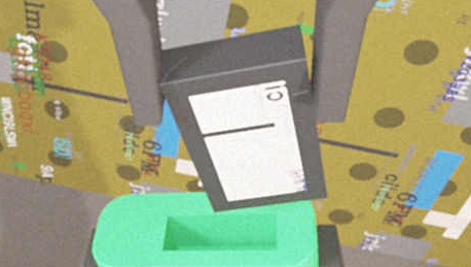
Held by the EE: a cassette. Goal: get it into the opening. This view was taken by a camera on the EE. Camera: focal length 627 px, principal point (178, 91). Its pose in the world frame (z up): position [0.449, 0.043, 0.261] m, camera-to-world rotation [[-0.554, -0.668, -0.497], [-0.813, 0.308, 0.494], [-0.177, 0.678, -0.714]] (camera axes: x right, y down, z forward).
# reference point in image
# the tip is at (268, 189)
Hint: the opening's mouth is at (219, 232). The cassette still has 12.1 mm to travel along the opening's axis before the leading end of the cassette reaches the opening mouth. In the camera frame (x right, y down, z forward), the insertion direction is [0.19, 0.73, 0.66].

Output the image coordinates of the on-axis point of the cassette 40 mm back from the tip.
(238, 85)
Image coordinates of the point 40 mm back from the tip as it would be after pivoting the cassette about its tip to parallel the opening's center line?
(249, 67)
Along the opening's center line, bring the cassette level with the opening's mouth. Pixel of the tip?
(272, 218)
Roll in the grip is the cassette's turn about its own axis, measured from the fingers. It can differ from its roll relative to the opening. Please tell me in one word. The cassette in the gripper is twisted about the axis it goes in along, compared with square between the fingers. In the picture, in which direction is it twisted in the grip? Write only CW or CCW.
CCW
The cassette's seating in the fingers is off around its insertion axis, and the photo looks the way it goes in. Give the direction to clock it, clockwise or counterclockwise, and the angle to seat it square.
clockwise, 3°
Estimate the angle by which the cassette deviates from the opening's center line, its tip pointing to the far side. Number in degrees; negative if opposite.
6
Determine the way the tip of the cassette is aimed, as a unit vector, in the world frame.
[-0.93, 0.35, -0.13]
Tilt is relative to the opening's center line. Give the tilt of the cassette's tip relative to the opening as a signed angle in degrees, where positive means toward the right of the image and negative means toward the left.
+4°
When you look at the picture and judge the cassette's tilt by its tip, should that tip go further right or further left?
The tip should go further left.
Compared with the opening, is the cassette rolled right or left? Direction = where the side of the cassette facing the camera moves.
right
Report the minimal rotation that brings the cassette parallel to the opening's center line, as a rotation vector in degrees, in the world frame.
[3, 7, -2]
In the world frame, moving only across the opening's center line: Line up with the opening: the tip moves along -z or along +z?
+z
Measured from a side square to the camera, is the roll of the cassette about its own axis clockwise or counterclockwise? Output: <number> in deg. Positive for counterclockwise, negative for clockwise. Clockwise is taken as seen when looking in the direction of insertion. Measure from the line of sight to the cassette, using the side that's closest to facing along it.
-8
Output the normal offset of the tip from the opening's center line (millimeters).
14.3 mm
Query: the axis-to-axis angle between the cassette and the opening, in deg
8 degrees
